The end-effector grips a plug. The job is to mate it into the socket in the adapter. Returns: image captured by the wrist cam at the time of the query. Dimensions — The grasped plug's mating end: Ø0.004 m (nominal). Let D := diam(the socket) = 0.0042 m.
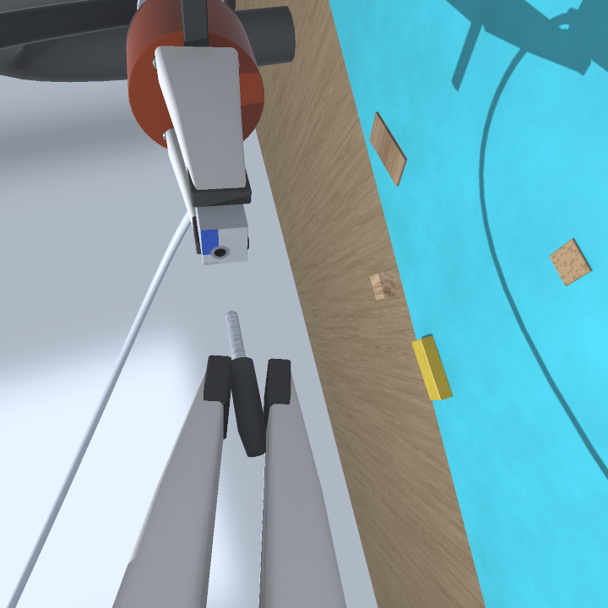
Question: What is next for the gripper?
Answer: It's lined up and straight, so push it straight in.

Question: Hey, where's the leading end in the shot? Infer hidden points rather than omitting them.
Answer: (231,313)

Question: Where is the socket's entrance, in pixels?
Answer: (220,252)

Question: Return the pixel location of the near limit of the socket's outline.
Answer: (219,248)

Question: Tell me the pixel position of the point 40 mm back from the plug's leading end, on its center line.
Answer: (253,436)

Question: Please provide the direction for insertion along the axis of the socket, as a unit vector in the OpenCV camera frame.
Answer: [-0.23, -0.81, 0.54]

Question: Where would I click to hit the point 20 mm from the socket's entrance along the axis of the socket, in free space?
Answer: (228,298)

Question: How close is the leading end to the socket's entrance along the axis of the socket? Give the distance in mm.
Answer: 26 mm

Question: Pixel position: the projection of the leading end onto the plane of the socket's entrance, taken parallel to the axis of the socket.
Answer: (220,252)
